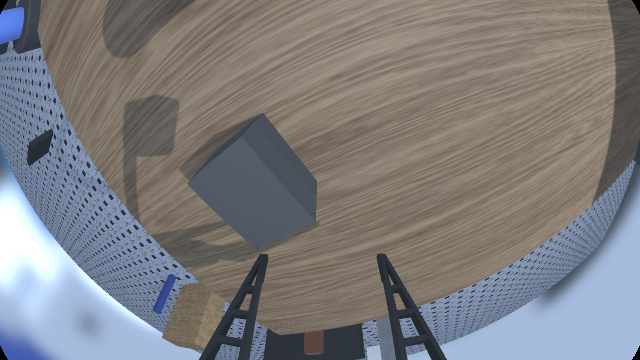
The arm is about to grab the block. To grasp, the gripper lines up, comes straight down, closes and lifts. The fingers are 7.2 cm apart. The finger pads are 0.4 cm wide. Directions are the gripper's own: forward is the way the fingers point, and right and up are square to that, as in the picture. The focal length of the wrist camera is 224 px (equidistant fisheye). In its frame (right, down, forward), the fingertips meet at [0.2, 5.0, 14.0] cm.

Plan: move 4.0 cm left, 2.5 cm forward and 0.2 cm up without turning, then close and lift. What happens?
It slips out as the fingers close.

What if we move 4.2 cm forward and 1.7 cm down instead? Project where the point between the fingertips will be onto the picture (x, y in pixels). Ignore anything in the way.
[322, 231]

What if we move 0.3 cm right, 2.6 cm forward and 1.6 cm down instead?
[326, 244]

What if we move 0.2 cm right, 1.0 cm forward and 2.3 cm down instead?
[324, 266]

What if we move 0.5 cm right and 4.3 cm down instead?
[329, 290]

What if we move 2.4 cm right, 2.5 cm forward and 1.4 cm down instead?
[353, 243]
